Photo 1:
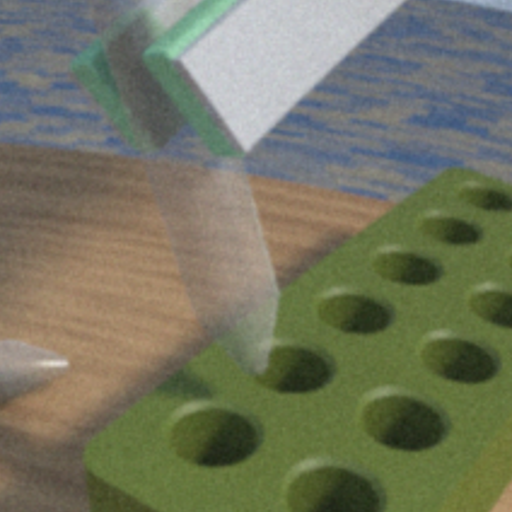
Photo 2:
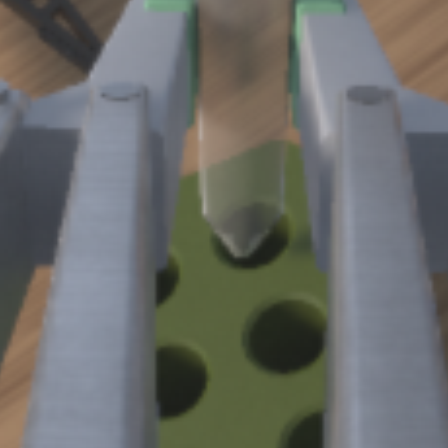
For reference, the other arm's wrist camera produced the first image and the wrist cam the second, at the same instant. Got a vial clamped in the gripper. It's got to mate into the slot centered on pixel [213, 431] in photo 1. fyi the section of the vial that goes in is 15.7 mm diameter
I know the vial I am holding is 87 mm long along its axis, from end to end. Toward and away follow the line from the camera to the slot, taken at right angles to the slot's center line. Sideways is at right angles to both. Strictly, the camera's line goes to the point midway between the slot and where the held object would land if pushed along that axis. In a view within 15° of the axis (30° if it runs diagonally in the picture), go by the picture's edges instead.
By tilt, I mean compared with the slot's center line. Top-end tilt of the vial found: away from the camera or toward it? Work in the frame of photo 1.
The top end is tilted 9° away from the camera.
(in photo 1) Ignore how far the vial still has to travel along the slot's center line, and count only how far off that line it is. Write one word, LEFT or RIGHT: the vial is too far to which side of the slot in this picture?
RIGHT
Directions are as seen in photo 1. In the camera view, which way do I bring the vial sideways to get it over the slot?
To the left
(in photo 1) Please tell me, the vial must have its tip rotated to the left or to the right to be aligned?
To the left.
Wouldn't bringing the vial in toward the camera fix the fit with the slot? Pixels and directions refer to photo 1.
Yes
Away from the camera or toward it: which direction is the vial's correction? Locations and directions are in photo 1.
Toward the camera.
